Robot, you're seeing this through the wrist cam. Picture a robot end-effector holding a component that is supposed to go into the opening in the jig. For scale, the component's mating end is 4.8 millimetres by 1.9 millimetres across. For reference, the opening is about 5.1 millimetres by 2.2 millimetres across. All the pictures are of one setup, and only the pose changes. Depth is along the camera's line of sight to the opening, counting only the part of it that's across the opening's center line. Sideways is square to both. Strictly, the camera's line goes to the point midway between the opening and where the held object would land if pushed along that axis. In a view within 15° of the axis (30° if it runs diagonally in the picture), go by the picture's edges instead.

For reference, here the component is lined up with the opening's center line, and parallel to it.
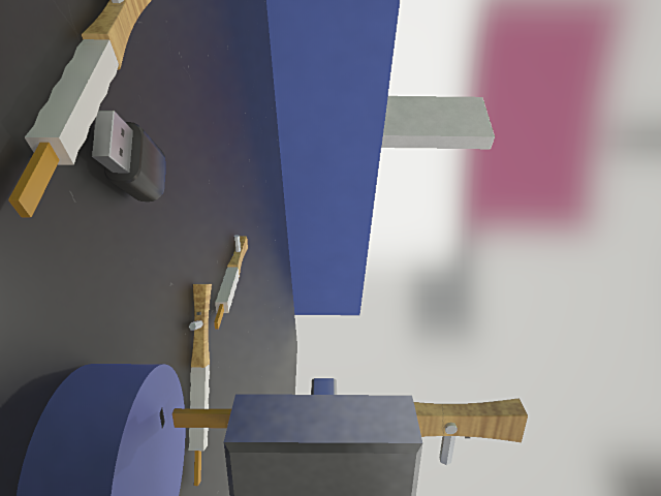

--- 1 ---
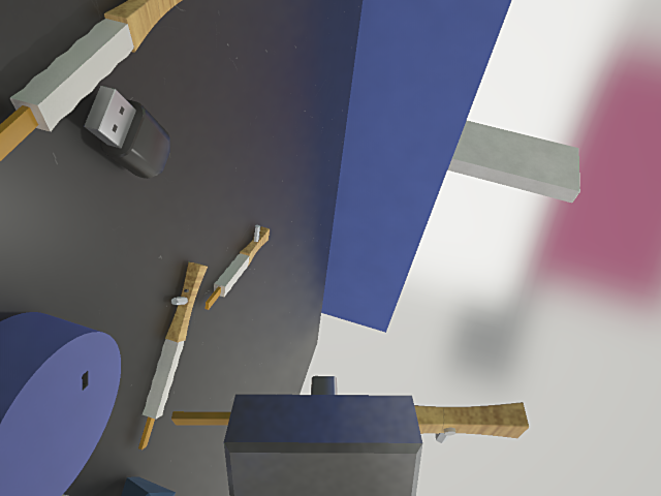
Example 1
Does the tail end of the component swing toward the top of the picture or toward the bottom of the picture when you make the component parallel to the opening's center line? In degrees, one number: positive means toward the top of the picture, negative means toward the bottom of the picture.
-17
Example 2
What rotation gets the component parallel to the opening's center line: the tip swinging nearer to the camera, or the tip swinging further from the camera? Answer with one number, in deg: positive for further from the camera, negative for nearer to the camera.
0
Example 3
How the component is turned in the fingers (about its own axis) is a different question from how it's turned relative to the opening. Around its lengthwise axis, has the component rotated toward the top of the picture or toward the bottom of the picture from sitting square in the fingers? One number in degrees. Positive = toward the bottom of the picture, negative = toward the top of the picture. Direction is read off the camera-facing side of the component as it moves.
26
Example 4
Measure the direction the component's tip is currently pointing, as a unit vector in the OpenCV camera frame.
[-1.00, -0.01, -0.01]

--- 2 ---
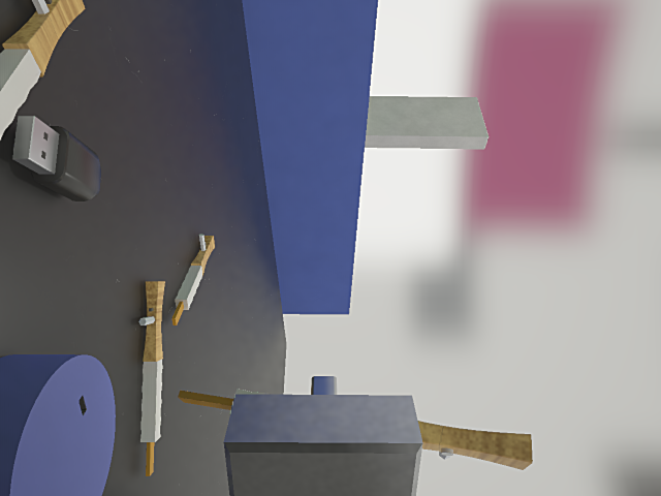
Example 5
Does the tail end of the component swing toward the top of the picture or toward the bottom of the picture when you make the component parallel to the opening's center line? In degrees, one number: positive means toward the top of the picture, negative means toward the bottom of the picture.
8
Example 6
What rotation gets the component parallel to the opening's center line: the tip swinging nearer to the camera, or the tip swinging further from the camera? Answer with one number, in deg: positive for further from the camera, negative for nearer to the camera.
-8
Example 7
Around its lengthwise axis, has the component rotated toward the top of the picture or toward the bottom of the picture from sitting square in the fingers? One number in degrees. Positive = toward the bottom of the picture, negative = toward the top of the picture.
30
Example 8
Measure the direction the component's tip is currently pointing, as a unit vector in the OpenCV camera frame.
[-0.98, -0.10, 0.17]

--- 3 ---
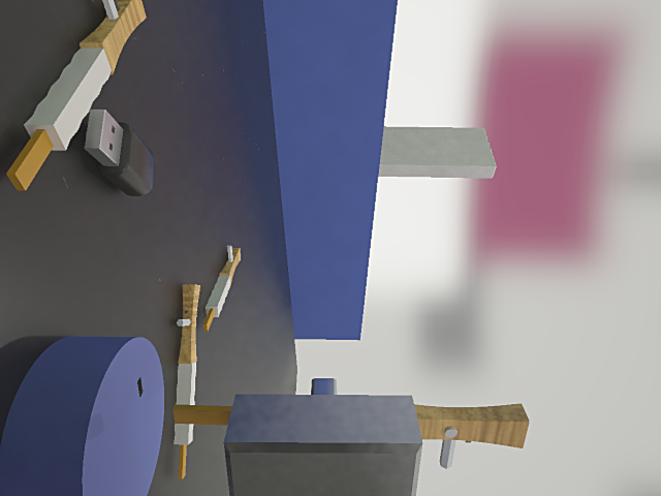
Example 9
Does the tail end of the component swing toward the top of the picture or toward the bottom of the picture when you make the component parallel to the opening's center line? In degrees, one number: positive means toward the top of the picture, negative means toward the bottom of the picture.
1
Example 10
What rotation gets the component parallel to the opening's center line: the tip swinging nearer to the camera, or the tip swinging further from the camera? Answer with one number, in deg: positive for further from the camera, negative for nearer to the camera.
-1
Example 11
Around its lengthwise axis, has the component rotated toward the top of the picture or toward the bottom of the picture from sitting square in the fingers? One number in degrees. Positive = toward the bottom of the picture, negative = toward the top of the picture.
0
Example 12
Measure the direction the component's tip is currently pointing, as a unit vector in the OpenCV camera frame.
[-1.00, -0.03, 0.02]

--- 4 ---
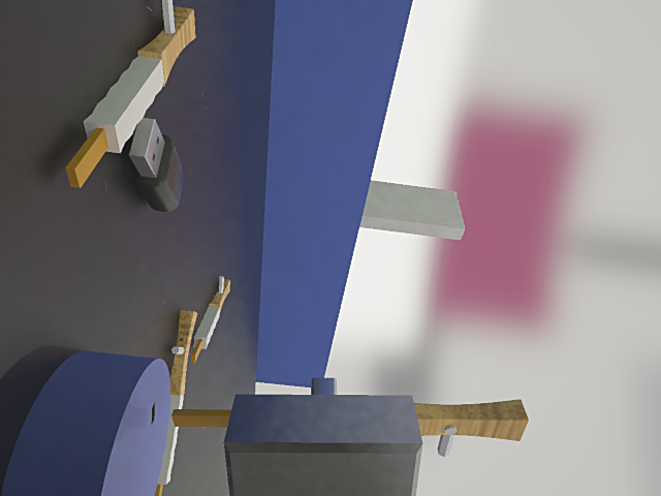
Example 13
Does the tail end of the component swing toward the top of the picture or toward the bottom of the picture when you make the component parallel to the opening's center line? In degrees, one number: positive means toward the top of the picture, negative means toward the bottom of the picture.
-5
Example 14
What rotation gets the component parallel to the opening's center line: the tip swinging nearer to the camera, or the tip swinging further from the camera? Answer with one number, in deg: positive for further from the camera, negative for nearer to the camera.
-5
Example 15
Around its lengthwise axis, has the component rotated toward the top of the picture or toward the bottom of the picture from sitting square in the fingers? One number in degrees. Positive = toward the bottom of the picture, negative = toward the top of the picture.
11
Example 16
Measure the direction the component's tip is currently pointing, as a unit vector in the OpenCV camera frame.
[-1.00, -0.01, -0.01]

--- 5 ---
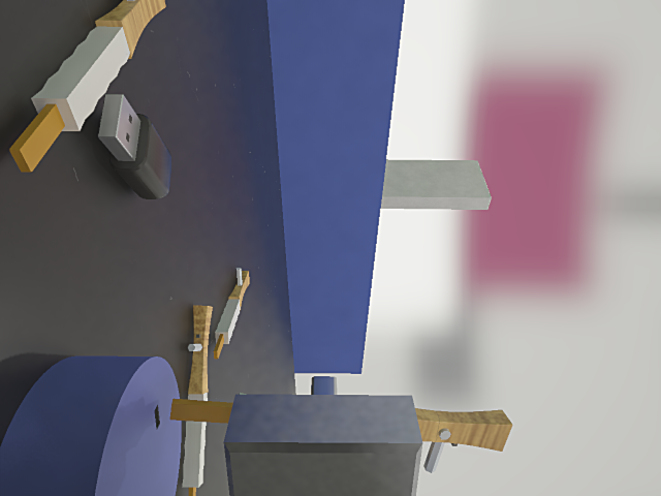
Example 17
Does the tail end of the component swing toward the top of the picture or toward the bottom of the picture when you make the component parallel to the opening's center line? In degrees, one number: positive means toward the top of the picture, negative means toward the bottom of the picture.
3
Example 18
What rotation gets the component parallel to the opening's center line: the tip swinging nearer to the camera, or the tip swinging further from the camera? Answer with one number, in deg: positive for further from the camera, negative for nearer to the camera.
13
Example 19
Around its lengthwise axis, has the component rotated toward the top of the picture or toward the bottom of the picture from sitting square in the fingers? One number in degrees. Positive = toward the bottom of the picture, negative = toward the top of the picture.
-5
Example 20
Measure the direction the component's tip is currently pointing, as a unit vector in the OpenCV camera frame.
[-0.97, -0.14, -0.21]

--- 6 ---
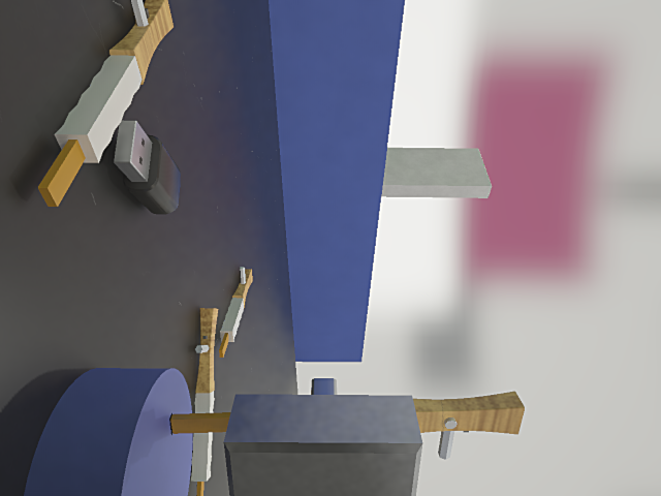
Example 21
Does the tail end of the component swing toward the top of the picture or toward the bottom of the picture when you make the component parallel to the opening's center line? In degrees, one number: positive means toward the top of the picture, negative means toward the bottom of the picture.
-2
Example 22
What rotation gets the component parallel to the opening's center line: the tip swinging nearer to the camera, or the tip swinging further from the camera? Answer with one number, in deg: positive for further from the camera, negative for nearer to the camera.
3
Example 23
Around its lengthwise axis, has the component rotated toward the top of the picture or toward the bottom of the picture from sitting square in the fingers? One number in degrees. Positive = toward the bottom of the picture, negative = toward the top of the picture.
0
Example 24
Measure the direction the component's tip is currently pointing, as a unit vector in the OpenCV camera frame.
[-1.00, 0.01, -0.07]
